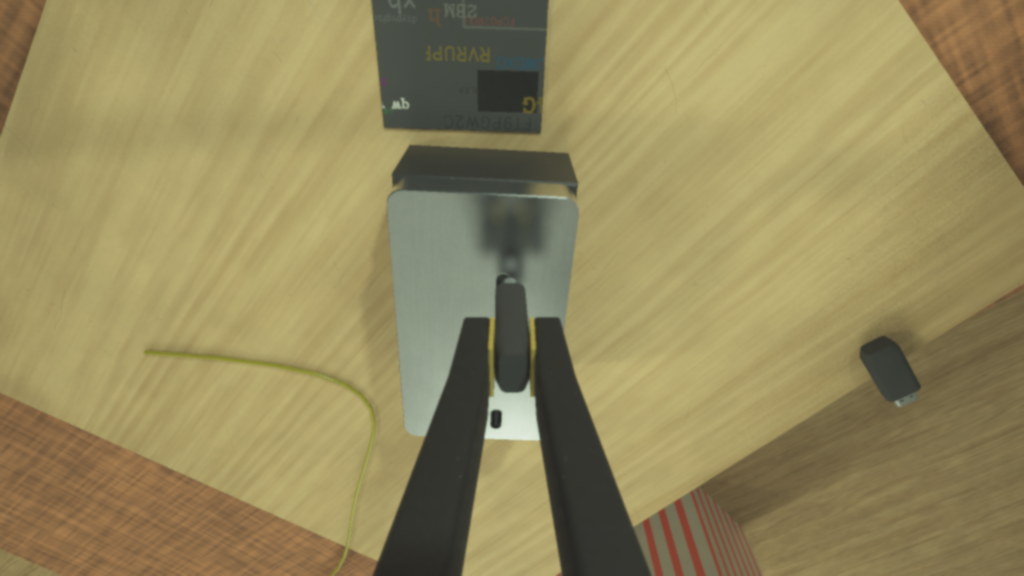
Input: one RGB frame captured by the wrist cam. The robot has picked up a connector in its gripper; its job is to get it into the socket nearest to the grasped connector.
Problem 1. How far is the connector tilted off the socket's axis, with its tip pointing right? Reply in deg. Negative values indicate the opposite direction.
-1
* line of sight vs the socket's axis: 31°
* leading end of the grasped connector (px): [510, 291]
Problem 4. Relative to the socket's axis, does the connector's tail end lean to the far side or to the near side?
near side
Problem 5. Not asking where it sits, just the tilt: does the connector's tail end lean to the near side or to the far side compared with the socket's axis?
near side
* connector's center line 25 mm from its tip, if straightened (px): [509, 330]
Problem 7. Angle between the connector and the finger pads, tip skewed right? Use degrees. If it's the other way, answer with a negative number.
-1
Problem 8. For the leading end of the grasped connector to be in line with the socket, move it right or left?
left
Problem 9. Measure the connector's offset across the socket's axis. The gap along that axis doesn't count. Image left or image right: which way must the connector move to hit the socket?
Image left
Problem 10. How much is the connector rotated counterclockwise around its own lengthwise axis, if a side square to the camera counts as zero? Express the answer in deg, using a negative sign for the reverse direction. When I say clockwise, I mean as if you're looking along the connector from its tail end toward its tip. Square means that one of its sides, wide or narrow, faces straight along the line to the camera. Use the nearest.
-2
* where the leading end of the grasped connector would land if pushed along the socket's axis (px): [510, 286]
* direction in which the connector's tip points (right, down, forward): [-0.02, -0.47, 0.88]
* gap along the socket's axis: 3.4 mm
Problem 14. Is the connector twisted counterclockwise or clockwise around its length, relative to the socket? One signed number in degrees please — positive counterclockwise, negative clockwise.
3
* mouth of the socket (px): [502, 287]
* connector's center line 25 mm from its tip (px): [511, 326]
